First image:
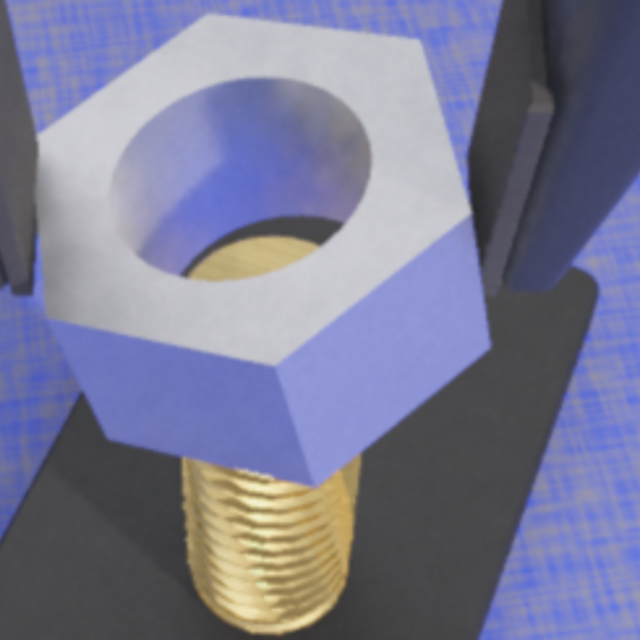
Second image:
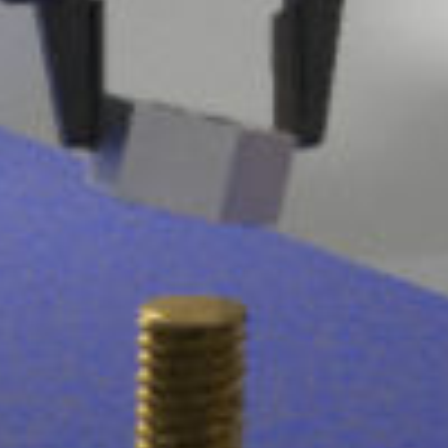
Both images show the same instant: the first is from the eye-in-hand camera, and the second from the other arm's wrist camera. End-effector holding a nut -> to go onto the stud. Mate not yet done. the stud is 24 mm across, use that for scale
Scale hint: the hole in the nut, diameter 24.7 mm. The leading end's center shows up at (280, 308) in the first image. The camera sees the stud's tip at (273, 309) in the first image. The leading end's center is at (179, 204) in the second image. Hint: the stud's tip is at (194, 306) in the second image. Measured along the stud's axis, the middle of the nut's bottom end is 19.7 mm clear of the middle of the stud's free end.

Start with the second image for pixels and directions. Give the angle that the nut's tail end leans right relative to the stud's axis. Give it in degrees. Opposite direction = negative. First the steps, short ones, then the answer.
Leading end at (179, 204)
20 mm back along its center line: (200, 116)
If it were straight, that would be at (182, 114)
The difference has a component of 18.1 px right
At about 4.56 px/mm, that's 18.1 / 4.56 = 4.0 mm
Its tail end leans asin(4.0 / 20) = 12° that way, so its leading end points left
Final answer: 12
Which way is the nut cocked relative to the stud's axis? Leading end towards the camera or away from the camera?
towards
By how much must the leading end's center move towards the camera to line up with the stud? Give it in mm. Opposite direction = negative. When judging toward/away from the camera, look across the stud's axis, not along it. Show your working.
The second image: leading end at (179, 204), stud at (194, 306)
The first image: leading end at (280, 308), stud at (273, 309)
Let g be the gap along the axis, d the offset away from the second image's camera, and s the offset to the right in the second image
s ≈ -3.7 mm
In the second image it looks 22.4 mm out along the axis: 0.97 g + 0.23 d = 22.4
In the first image it looks 0.1 mm out along the axis: 0.6 g - 0.78 d + 0.16 s = 0.1
Solving: g = 19.7 mm, d = 14.3 mm
Final answer: 14.3
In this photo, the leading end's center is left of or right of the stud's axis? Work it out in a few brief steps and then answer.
Leading end at (179, 204), stud at (194, 306)
Gap along the axis ≈ 19.7 mm
Pushed straight on, it lands at (177, 291)
Its miss has a component of 17.0 px left
Scale that way ≈ 4.63 px/mm
Offset = 17.0 / 4.63 = 3.7 mm
Final answer: left
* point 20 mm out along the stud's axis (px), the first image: (275, 196)
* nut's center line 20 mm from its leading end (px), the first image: (239, 177)
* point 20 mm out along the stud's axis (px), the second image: (196, 212)
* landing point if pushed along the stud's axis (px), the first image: (277, 414)
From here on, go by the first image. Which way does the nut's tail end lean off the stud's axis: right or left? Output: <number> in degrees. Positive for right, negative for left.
-12
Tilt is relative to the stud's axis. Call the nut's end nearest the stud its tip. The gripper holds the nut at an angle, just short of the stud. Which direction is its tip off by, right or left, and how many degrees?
Right, 12 degrees
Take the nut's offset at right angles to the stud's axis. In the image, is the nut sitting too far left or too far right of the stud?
Right
